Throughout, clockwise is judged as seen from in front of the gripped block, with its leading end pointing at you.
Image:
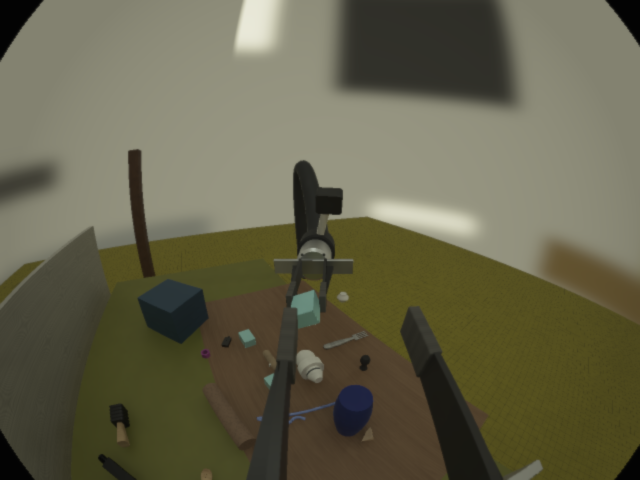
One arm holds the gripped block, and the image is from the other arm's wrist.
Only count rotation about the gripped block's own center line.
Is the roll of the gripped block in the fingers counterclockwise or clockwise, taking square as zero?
Counterclockwise
